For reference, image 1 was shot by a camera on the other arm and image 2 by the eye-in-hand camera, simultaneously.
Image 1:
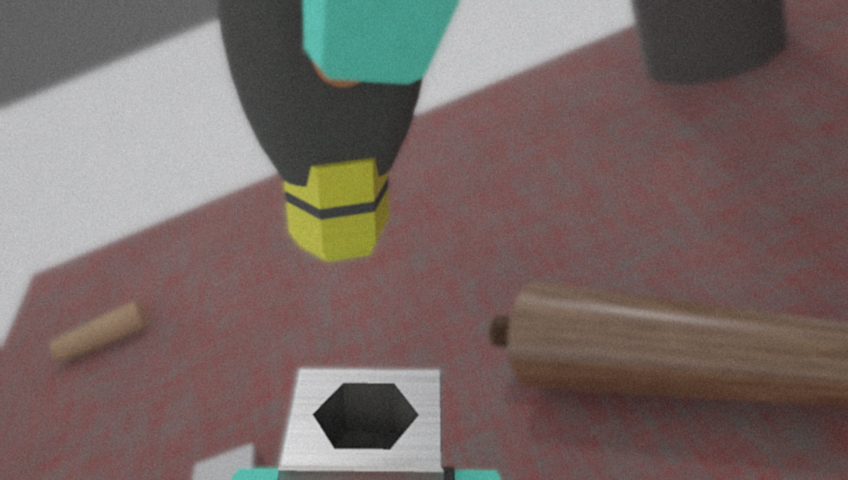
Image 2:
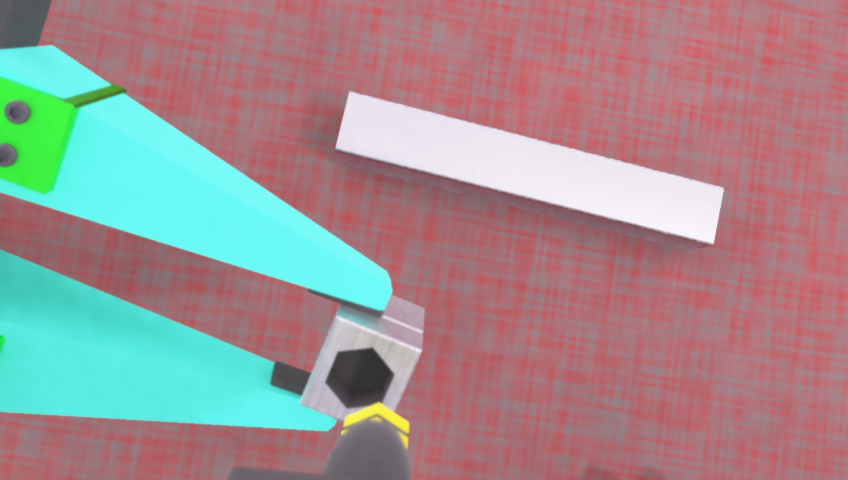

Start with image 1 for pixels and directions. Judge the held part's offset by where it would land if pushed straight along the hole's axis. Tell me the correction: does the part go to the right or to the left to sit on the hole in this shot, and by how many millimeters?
To the right, 2 millimeters

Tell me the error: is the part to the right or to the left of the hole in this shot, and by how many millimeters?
To the left, 2 millimeters

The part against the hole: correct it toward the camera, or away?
toward the camera

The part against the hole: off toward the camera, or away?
away

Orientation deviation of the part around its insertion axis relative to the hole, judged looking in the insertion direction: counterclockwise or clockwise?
counterclockwise
